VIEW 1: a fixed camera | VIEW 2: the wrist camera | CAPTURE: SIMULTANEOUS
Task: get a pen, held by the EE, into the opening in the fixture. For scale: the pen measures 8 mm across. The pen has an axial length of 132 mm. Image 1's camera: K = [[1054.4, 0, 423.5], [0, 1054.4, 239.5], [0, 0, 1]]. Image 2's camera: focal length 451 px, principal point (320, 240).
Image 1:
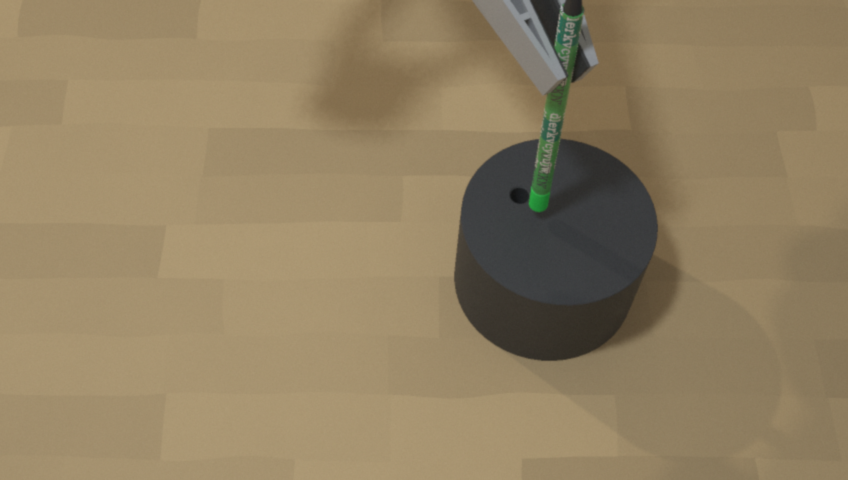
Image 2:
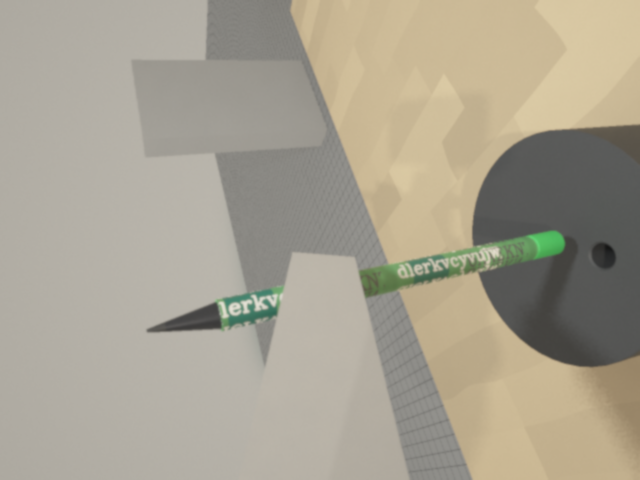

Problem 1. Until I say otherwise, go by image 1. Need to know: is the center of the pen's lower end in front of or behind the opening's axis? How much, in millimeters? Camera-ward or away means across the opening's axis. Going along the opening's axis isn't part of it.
In front, 8.3 mm
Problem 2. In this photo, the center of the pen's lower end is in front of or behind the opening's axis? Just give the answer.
In front
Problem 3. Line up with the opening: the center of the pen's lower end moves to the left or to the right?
Left
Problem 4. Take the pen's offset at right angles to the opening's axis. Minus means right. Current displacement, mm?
-8.7 mm
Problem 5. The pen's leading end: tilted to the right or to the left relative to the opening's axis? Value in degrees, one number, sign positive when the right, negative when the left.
1.4
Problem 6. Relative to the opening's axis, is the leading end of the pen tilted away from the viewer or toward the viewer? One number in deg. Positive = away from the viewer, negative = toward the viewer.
-1.7
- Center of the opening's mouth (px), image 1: (519, 195)
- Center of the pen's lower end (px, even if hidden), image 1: (538, 205)
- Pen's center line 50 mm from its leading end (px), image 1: (551, 131)
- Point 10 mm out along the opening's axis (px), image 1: (522, 182)
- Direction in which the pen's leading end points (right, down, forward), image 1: [-0.01, 0.54, 0.84]
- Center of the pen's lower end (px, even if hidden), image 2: (556, 242)
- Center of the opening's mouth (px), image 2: (601, 256)
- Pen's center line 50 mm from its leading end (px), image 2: (436, 267)
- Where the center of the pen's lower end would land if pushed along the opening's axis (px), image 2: (571, 239)
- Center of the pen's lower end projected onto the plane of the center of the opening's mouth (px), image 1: (536, 214)
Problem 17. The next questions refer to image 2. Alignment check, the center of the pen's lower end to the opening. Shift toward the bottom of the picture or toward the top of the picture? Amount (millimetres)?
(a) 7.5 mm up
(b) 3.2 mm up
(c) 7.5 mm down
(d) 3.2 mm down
c
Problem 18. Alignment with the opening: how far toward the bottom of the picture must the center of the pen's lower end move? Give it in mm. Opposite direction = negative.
7.5
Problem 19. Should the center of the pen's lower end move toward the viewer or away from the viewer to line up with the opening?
Toward
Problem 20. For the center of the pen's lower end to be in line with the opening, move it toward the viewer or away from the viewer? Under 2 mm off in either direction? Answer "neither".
Toward
